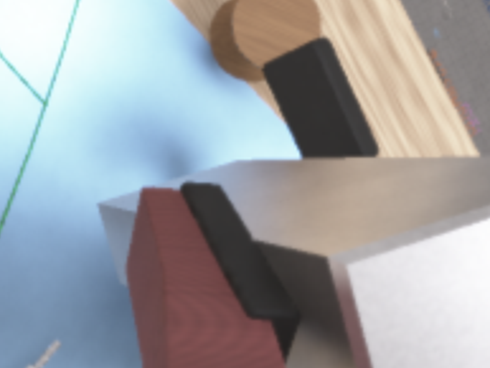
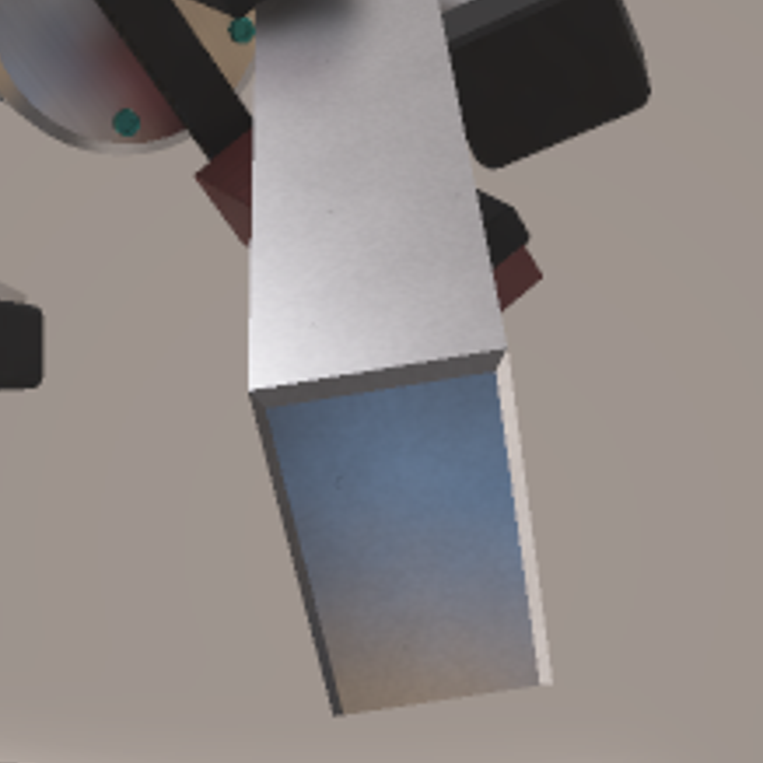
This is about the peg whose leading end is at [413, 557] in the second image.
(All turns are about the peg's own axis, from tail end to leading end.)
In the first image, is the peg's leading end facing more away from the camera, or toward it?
away

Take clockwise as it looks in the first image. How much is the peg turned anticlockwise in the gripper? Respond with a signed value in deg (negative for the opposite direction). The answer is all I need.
21
